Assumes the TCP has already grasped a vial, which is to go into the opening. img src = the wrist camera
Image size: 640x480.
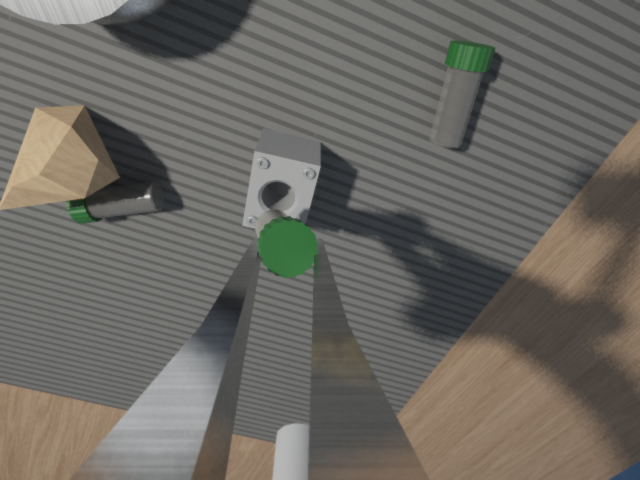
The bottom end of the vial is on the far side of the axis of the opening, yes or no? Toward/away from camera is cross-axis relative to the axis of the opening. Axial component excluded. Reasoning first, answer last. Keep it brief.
Tip at [273, 227], opening at [278, 198]
Gap along the axis ≈ 29.3 mm
Pushed straight in, it lands at [278, 201]
Its miss has a component of 2.6 px away from the camera
Scale that way ≈ 1.51 px/mm
Offset = 2.6 / 1.51 = 1.7 mm
Final answer: yes
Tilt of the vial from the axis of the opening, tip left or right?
left
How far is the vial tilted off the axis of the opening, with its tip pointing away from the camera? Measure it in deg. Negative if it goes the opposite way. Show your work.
Tip at [273, 227]
50 mm back along its center line: [287, 246]
If it were straight, that would be at [262, 287]
The difference has a component of 38.0 px towards the camera
At about 1.91 px/mm, that's 38.0 / 1.91 = 19.9 mm
Its tail end leans asin(19.9 / 50) = 23° that way, so its tip points away from the camera
Final answer: 23
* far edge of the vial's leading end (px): [271, 242]
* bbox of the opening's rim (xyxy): [261, 183, 294, 213]
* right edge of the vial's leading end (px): [289, 229]
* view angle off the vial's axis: 11 degrees
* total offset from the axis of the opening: 1.7 mm
